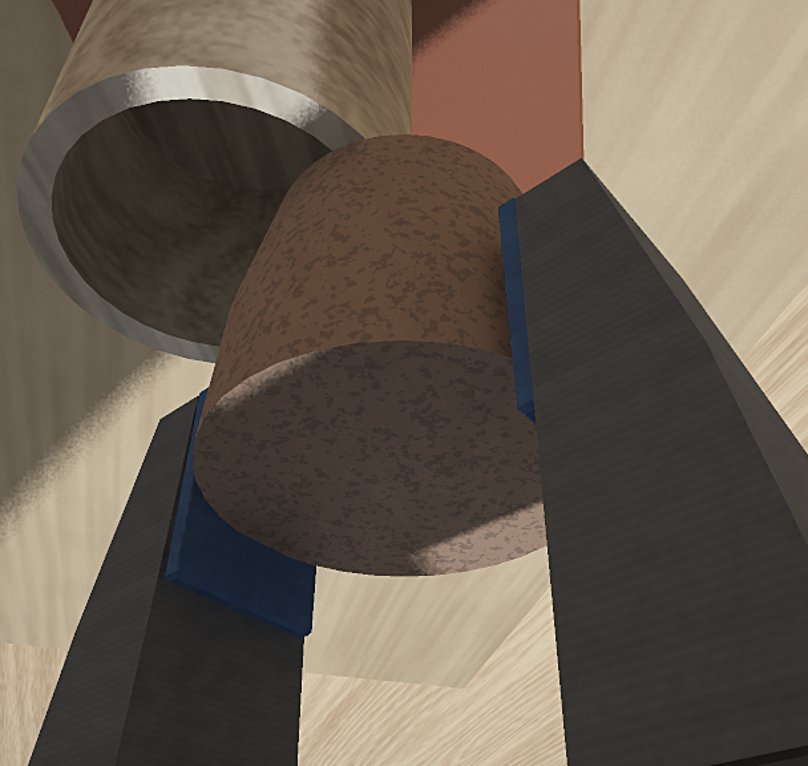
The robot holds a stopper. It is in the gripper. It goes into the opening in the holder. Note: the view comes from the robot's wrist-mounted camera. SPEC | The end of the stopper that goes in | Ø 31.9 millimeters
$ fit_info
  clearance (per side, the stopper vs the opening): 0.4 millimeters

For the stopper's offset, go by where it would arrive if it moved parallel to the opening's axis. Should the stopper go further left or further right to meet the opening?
left

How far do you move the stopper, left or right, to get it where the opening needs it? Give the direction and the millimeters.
18.6 mm left
